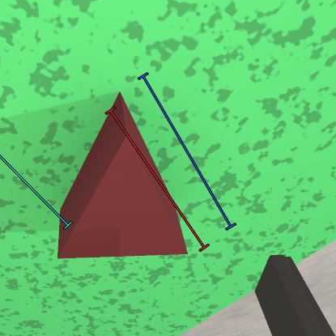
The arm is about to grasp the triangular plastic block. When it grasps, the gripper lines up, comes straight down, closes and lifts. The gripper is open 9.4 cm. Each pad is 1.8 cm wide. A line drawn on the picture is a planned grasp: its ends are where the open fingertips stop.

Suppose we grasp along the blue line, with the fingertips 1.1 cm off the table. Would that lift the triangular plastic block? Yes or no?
No
